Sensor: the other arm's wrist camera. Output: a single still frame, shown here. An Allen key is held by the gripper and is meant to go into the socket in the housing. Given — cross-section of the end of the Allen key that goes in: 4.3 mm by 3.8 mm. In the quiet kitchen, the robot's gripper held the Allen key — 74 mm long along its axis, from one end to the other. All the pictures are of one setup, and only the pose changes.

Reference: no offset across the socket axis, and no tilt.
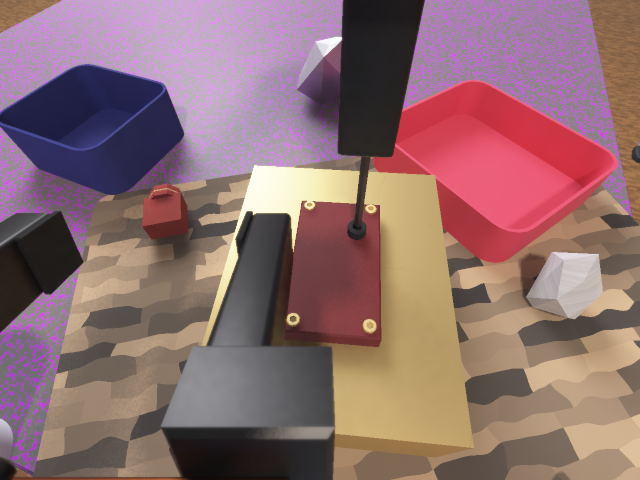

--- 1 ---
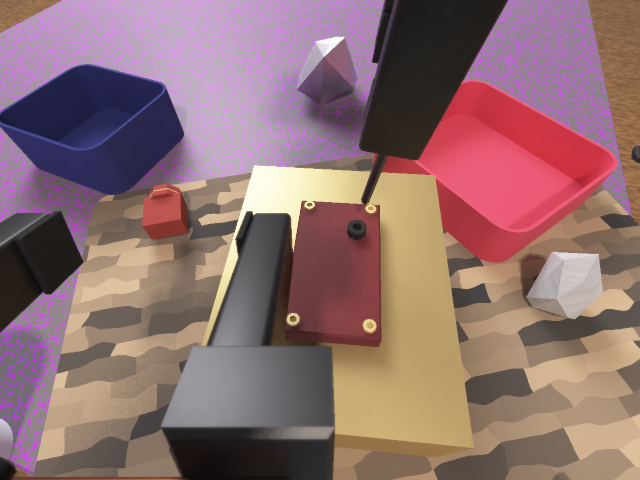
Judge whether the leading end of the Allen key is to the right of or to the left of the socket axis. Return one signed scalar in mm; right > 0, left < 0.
2

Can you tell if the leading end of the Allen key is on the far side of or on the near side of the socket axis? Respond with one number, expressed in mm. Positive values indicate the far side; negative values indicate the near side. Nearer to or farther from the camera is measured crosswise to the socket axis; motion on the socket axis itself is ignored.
4

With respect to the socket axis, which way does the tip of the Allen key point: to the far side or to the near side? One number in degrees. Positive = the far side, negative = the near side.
13.0
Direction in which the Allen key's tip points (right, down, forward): [-0.06, 0.36, 0.93]

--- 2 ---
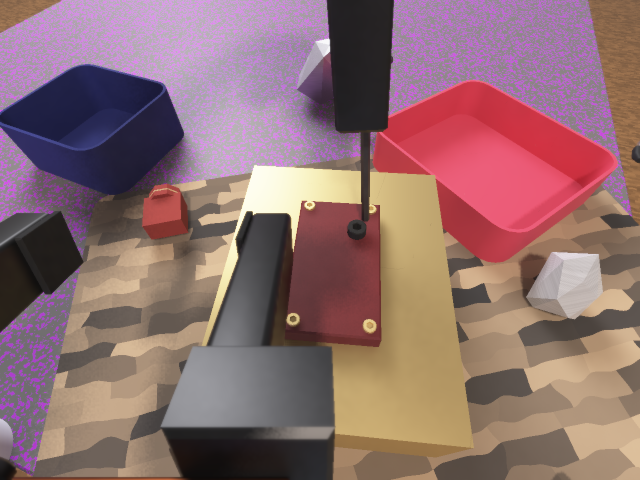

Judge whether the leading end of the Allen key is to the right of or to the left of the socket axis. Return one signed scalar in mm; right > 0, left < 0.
4

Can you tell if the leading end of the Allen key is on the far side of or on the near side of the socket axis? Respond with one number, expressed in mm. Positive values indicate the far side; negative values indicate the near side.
5

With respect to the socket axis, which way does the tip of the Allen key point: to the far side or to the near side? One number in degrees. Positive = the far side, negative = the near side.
-8.4
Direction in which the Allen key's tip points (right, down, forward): [0.10, 0.70, 0.71]

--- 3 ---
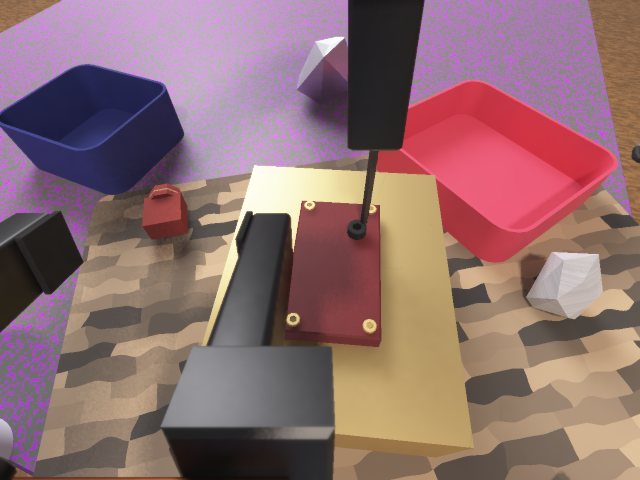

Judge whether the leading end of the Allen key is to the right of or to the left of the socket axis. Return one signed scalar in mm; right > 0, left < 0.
3

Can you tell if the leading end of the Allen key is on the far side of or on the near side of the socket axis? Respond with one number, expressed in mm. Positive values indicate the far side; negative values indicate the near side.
4

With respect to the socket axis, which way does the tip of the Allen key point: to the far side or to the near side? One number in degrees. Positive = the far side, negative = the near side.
-1.1
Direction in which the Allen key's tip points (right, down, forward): [0.01, 0.59, 0.81]

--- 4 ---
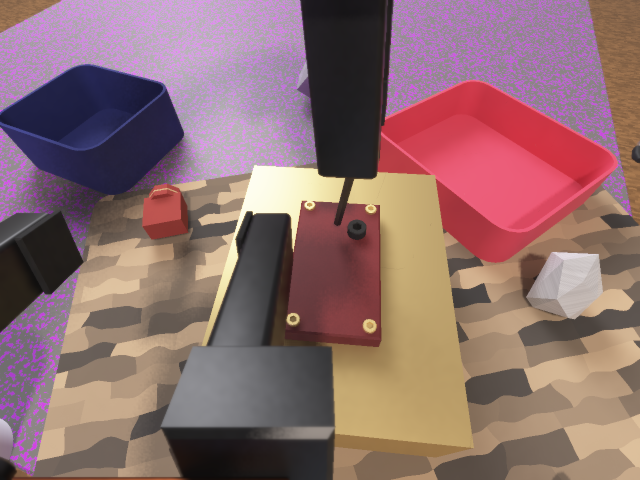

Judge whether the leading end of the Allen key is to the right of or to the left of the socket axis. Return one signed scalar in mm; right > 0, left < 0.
-11

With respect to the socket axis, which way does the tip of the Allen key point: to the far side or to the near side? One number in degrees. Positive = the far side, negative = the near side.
9.8
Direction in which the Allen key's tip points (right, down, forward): [-0.08, 0.41, 0.91]

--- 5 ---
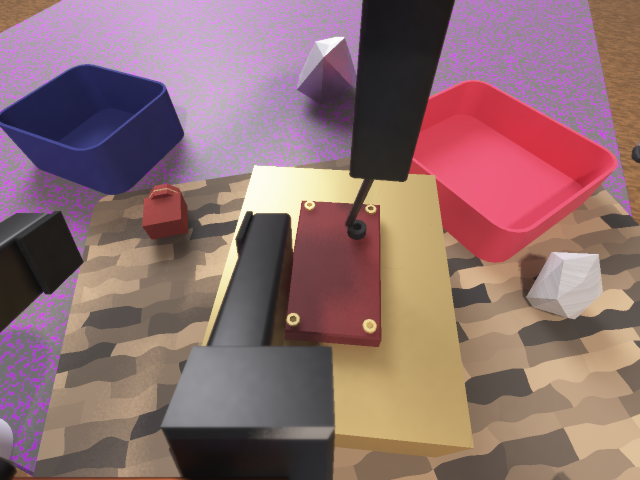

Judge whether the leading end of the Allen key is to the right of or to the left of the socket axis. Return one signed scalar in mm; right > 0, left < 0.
-5

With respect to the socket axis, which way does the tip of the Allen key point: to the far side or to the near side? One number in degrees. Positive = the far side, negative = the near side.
7.9
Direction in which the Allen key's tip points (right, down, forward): [-0.14, 0.43, 0.89]

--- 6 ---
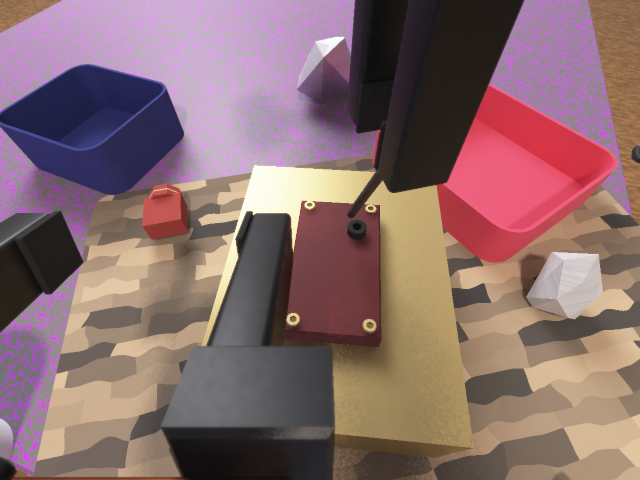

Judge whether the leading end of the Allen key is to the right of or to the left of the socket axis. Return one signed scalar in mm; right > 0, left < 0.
-4

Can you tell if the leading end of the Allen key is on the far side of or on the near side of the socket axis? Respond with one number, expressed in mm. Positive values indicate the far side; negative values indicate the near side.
-1

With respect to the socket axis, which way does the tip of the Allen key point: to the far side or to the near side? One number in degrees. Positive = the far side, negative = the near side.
15.1
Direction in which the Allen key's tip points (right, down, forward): [-0.20, 0.30, 0.93]

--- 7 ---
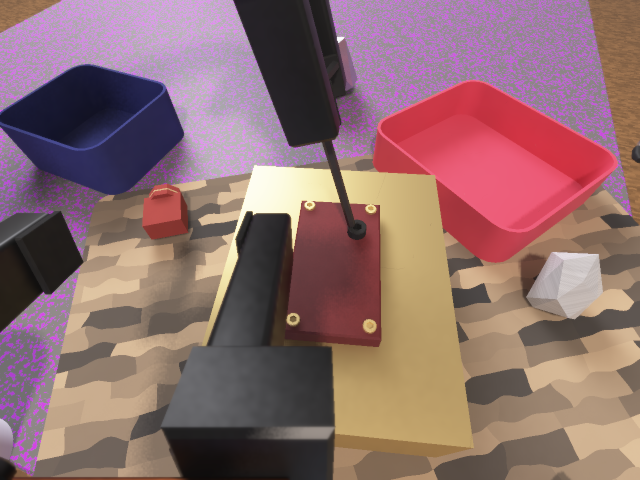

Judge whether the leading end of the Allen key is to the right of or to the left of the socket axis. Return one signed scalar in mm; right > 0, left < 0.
-3

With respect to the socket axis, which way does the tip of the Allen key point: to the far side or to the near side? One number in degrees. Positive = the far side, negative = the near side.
-7.6
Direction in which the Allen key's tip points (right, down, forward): [0.28, 0.68, 0.68]
